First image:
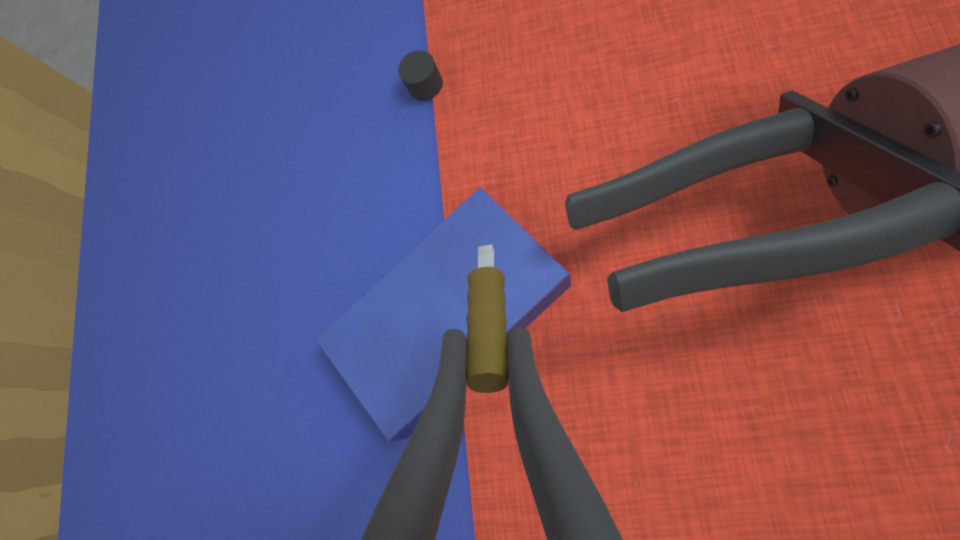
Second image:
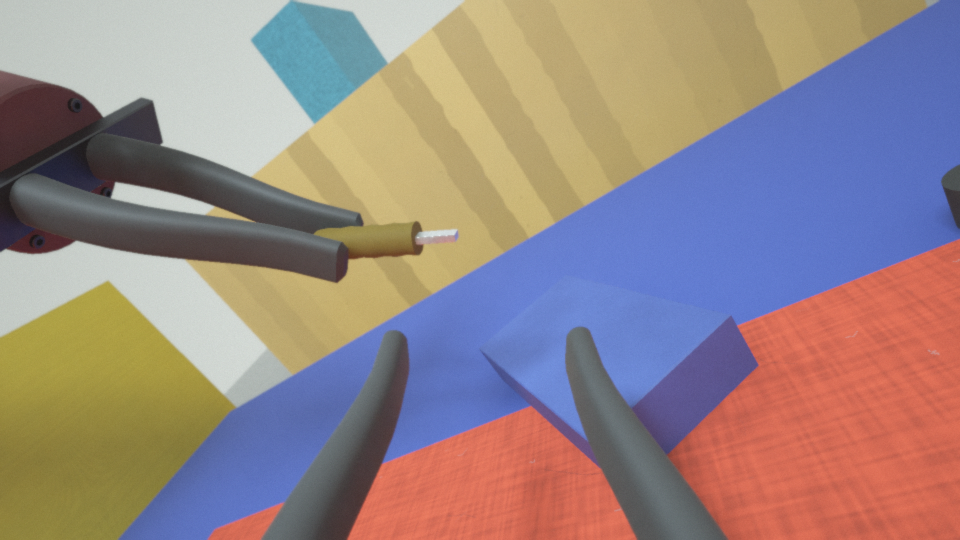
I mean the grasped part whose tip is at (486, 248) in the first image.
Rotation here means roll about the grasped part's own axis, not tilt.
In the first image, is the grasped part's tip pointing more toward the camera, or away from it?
away

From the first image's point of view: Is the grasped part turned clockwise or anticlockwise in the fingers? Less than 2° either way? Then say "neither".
anticlockwise
